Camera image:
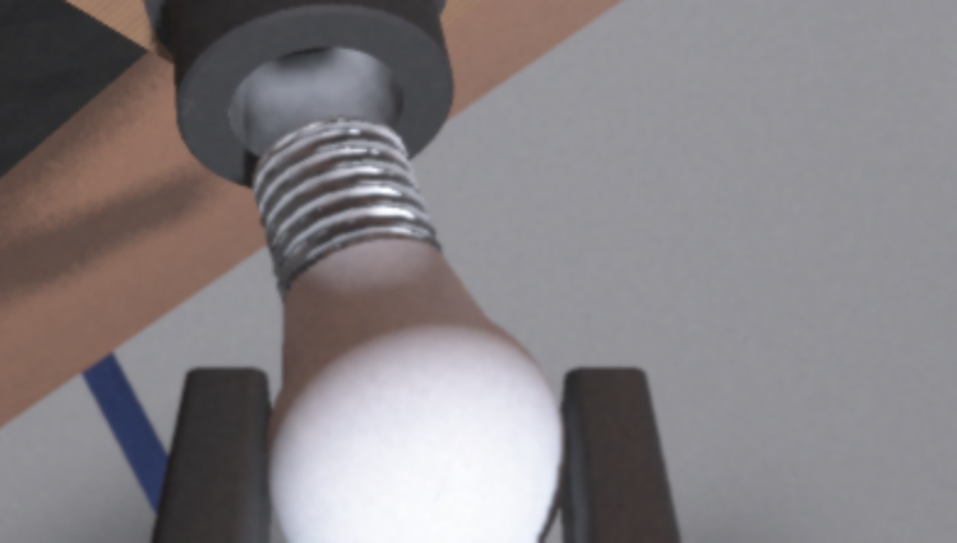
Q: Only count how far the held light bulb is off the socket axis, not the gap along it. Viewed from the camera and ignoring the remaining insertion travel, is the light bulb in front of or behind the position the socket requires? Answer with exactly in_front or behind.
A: behind

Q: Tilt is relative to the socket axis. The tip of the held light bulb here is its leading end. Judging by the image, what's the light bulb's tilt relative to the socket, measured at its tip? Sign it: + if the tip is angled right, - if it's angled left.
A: -7°

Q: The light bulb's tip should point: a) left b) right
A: b
